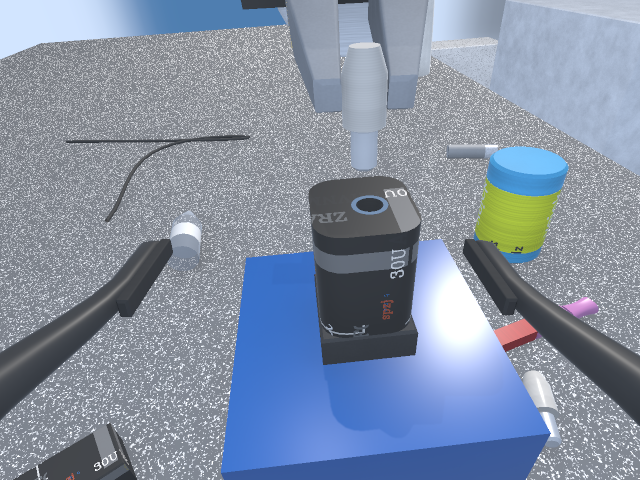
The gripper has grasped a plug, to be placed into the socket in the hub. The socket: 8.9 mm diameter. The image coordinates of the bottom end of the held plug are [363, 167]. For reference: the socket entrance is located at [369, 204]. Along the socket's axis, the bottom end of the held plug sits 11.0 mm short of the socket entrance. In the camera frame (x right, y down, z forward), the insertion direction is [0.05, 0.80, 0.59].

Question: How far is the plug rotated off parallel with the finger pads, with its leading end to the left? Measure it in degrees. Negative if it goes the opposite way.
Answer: 0
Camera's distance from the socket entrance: 13.1 cm
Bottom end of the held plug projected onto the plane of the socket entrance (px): [363, 197]
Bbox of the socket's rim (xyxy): [356, 197, 383, 211]

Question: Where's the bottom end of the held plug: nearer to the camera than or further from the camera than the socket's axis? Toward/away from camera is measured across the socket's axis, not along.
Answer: Further

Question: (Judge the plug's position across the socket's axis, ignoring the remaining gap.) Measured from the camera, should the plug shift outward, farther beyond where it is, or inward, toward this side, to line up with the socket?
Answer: Inward
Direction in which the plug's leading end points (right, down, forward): [0.05, 0.80, 0.60]
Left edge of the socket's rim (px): [356, 204]
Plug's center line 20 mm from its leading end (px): [364, 104]
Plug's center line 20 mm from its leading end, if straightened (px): [364, 104]
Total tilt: 0°
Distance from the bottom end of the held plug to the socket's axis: 5.1 mm
